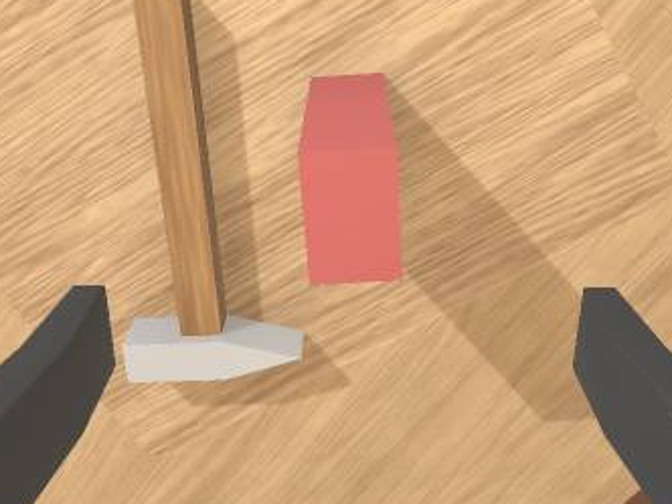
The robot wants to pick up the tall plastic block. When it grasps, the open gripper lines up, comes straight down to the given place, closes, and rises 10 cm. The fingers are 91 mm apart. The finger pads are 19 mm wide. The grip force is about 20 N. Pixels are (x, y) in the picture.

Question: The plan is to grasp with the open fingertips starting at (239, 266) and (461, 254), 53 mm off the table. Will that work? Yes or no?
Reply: No
